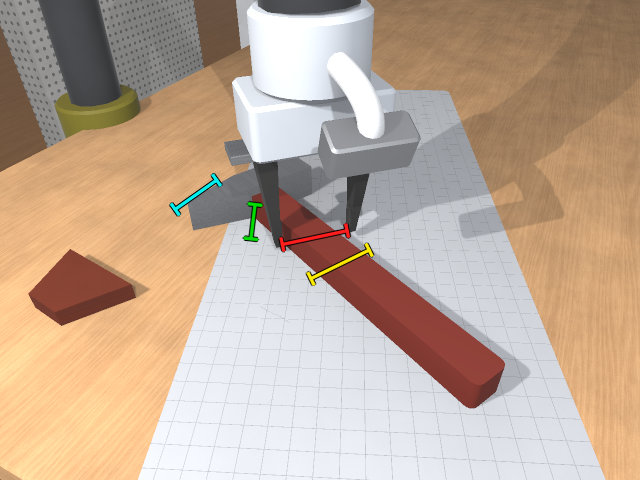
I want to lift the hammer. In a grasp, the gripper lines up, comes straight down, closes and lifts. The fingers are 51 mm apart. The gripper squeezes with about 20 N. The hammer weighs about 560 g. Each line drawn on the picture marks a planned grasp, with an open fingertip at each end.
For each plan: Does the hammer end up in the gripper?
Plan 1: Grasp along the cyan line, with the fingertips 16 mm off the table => No.
